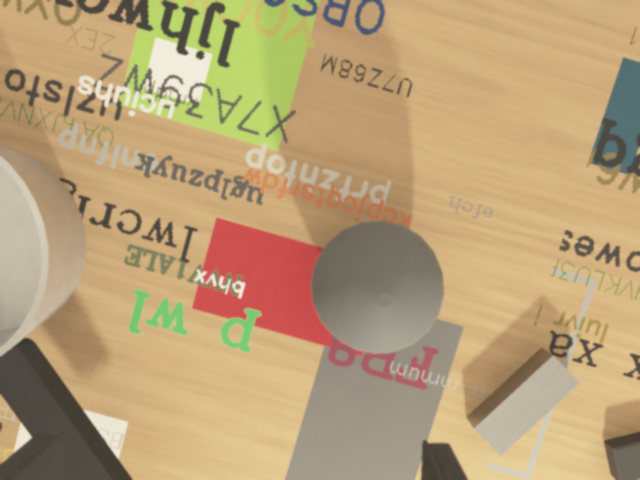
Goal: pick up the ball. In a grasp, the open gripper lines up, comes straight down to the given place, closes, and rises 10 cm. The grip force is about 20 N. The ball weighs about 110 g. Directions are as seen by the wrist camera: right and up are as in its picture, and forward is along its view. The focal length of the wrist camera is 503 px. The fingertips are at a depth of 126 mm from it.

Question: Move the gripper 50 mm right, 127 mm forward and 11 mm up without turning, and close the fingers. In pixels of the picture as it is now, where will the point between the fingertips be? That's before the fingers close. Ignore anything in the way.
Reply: (380, 329)

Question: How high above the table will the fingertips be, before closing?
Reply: 57 mm

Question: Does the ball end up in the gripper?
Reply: No.
